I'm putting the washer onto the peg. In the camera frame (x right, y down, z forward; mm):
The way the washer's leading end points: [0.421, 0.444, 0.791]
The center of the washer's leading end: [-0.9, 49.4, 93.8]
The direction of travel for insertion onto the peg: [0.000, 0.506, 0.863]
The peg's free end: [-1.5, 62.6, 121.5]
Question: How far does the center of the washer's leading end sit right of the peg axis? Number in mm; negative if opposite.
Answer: 1
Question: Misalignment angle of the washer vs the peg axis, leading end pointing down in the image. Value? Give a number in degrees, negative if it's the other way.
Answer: -1
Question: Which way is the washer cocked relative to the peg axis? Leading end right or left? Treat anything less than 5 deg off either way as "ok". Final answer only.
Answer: Right
